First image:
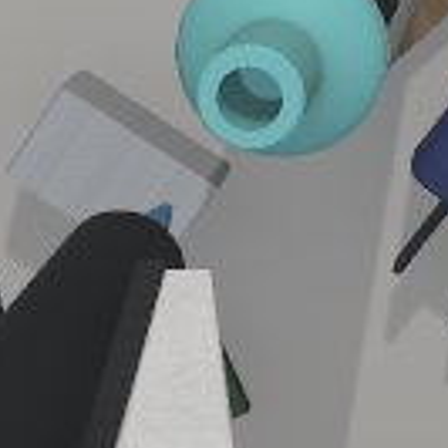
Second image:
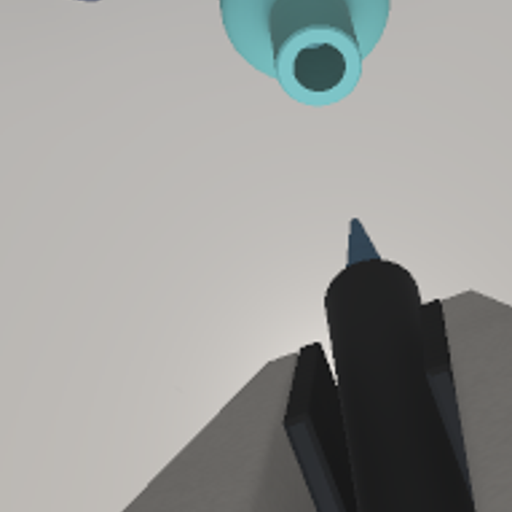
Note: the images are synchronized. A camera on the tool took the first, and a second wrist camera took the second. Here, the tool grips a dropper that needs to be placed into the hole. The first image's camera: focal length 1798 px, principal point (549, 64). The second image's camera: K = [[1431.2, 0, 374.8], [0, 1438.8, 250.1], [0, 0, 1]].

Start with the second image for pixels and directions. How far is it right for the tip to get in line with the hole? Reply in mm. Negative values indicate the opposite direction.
-0.3
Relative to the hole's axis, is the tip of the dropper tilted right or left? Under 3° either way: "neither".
neither
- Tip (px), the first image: (166, 209)
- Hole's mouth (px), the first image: (249, 98)
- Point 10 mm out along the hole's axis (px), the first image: (234, 119)
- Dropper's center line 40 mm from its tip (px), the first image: (42, 382)
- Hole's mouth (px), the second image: (319, 67)
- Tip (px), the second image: (355, 222)
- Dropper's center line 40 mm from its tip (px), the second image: (401, 436)
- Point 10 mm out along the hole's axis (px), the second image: (325, 97)
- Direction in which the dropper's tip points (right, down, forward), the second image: [-0.12, -0.51, 0.85]
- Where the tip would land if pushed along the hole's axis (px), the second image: (321, 67)
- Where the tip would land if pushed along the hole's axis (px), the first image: (247, 97)
